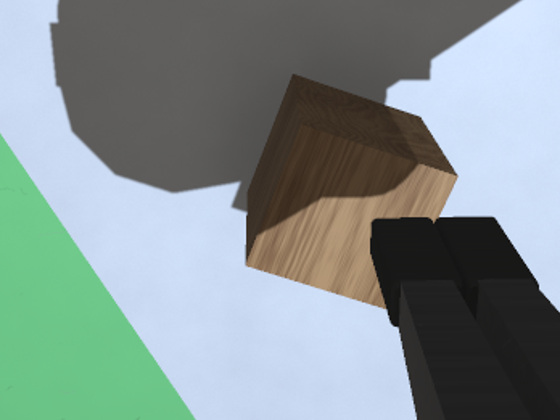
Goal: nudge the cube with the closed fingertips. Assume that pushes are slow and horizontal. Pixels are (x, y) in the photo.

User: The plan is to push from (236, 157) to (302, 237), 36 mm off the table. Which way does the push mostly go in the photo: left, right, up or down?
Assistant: down

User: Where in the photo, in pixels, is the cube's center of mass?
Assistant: (340, 185)

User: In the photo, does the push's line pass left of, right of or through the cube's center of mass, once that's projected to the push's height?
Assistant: Left of it

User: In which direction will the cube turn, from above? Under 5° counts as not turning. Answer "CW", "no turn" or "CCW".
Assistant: CCW
